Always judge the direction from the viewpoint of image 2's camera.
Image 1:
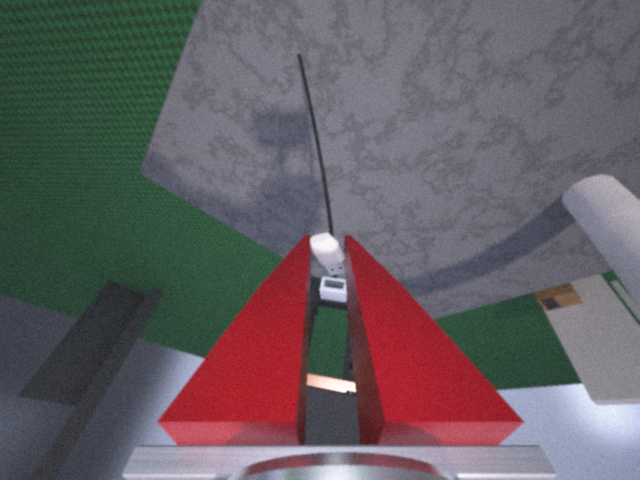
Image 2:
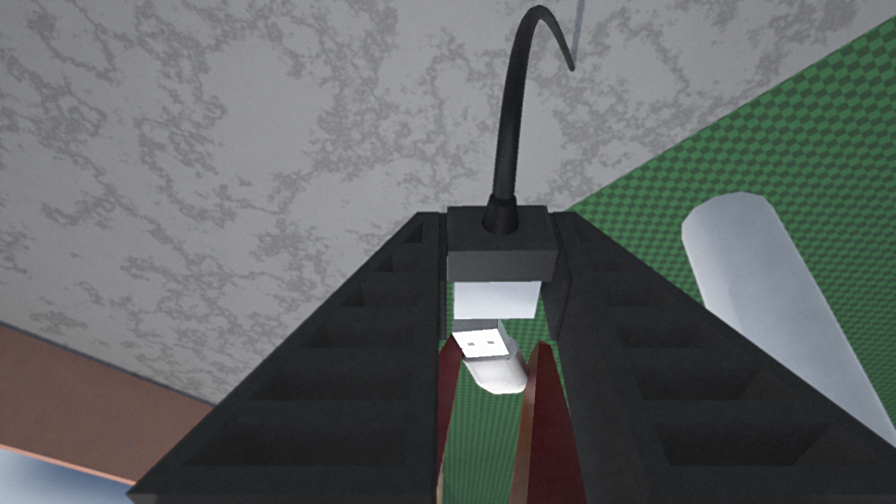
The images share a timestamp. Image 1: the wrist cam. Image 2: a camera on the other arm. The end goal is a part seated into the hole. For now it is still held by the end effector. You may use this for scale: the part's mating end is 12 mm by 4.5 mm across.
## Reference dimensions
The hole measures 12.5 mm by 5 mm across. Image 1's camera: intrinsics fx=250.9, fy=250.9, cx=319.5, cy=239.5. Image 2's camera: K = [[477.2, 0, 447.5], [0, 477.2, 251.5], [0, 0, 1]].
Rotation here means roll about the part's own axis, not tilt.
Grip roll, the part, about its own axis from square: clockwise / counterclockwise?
Counterclockwise
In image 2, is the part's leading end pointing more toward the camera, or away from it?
Toward
